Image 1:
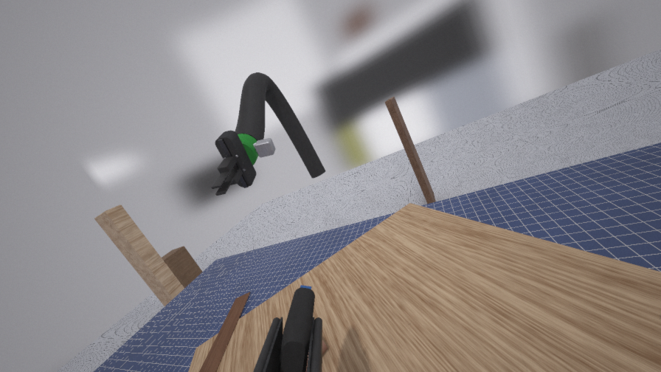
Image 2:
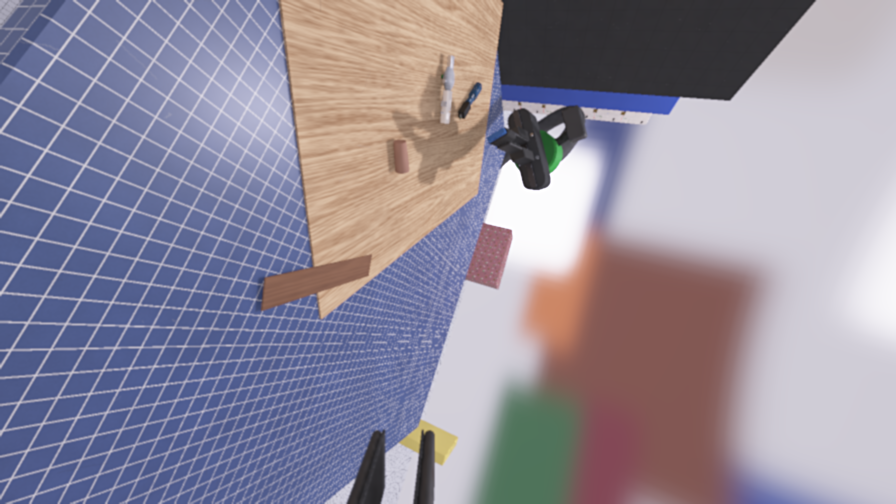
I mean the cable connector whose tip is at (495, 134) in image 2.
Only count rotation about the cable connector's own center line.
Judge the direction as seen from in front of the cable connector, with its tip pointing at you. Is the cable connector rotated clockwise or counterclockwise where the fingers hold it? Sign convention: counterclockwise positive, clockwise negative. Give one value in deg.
7.8
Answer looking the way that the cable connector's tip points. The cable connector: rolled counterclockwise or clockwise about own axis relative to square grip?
Clockwise
